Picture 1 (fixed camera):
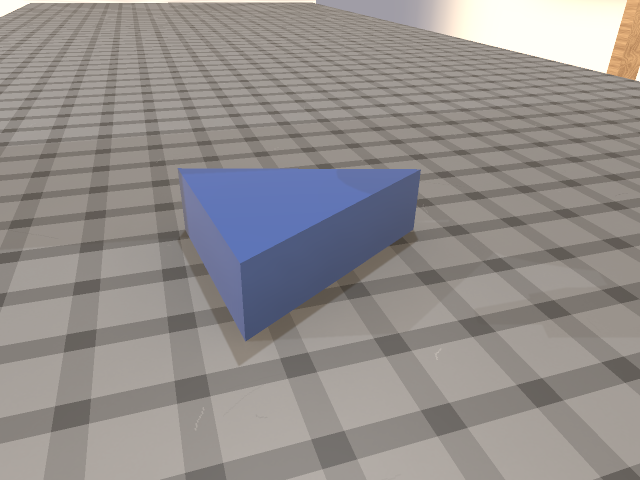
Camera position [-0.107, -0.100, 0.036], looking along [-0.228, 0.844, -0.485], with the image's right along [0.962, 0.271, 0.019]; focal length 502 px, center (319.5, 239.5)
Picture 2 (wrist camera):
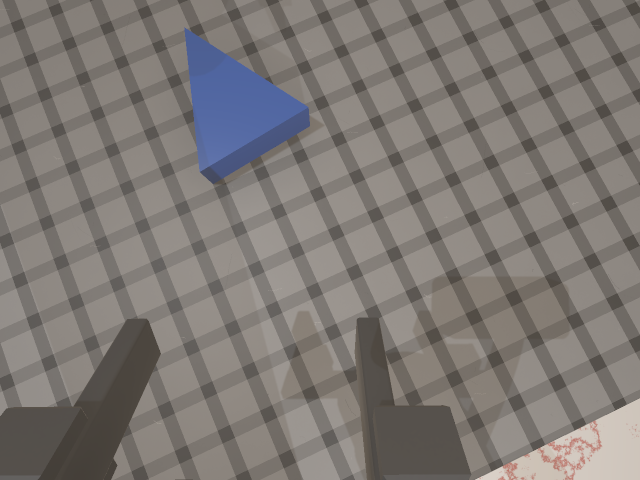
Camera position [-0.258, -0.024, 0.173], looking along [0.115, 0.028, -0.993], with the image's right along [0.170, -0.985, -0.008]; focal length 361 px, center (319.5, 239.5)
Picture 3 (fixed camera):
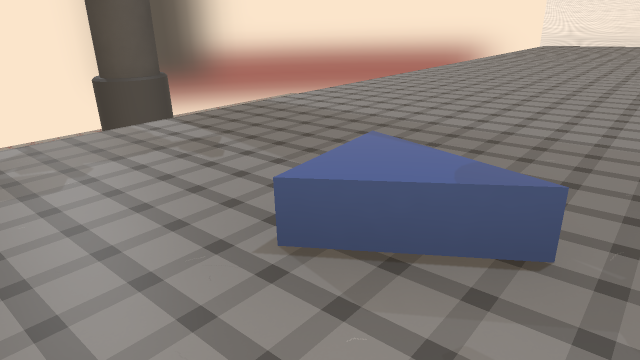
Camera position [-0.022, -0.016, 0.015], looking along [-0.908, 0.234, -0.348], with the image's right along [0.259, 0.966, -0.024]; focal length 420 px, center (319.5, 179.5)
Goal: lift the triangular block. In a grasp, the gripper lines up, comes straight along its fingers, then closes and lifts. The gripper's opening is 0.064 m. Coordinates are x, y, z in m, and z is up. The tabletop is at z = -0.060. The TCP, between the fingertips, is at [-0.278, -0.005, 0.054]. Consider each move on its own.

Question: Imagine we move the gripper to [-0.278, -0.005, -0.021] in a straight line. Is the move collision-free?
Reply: Yes.

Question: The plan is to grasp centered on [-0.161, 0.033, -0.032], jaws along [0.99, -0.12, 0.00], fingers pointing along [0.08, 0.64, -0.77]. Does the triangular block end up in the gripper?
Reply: No.

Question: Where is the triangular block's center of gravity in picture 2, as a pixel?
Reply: [235, 111]
